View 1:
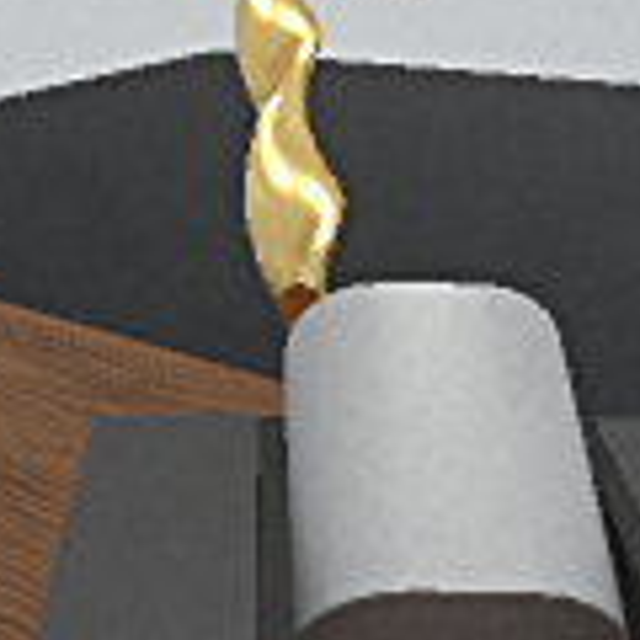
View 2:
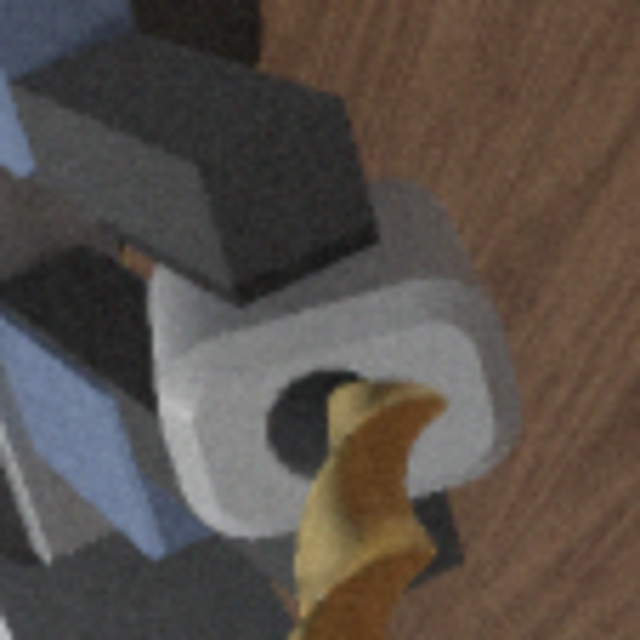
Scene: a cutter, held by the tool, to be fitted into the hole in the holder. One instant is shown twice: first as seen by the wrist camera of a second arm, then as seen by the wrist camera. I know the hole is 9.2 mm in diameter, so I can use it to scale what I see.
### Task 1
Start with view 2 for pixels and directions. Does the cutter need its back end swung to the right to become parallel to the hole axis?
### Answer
yes
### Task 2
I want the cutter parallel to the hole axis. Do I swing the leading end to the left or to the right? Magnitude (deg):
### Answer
left, 11°
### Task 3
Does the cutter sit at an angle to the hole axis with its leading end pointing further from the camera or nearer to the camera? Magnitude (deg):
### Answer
further, 4°
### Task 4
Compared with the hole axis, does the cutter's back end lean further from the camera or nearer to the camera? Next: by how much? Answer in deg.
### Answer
nearer, 4°
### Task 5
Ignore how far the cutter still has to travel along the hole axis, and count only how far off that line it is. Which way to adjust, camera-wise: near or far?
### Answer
Far.
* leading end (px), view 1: (304, 313)
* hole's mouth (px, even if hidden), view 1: (406, 393)
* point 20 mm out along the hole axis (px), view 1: (387, 210)
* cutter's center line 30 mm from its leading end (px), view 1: (279, 46)
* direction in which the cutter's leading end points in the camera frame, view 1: [0.06, 0.73, -0.68]
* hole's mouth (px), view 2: (330, 425)
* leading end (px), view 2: (387, 403)
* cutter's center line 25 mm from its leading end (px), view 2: (359, 589)
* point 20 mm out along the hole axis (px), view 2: (365, 559)
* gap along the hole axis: 12.4 mm
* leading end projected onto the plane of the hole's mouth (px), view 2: (364, 331)
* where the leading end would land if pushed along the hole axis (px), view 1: (307, 435)
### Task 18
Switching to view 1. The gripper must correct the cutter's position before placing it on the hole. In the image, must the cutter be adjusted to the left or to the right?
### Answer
To the right
